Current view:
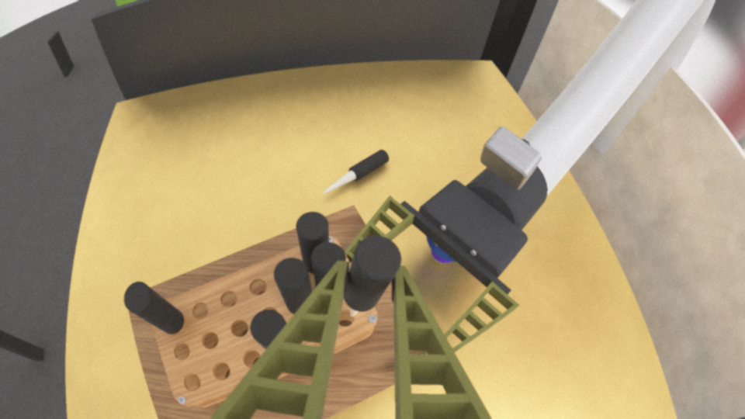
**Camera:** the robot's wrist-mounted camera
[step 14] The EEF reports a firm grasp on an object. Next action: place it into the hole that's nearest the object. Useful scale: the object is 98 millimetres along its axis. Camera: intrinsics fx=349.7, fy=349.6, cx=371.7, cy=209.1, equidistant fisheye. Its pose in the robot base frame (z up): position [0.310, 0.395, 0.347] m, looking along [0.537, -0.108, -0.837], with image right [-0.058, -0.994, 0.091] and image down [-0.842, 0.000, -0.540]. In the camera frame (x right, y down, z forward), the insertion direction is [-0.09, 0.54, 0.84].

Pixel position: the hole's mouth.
(345, 317)
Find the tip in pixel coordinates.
(352, 314)
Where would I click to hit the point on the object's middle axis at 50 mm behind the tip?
(362, 292)
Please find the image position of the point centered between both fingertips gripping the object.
(370, 272)
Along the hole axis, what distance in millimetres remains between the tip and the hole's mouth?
Hard to tell at this size: about 0 to 11 mm. A closer look would settle it.
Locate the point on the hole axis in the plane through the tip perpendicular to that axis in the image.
(345, 315)
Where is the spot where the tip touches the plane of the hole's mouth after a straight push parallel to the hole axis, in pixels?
(351, 316)
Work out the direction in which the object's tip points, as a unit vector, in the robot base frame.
[0.03, 0.07, -1.00]
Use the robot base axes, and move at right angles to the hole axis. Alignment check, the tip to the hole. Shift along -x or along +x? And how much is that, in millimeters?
-x, 0.6 mm
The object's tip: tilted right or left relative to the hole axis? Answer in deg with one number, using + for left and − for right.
4
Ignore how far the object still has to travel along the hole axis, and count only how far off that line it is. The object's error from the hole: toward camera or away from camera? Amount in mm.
Away from camera, 1.2 mm.
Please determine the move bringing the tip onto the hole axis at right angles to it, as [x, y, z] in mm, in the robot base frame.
[-0.6, 4.5, 0.0]
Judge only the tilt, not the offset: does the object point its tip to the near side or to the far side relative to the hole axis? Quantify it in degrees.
Far side, 1°
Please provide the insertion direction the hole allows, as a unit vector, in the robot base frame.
[0.00, 0.00, -1.00]
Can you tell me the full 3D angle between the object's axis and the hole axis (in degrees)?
4°
